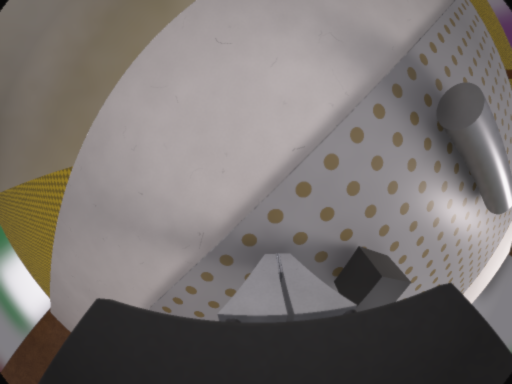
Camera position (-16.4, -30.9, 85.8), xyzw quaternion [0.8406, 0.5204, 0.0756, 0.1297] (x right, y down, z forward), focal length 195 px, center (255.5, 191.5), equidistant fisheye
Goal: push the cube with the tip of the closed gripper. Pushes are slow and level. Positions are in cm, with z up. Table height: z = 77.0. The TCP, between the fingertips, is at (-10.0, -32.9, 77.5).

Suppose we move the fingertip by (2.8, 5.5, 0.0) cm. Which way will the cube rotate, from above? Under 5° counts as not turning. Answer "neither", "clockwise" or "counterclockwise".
clockwise
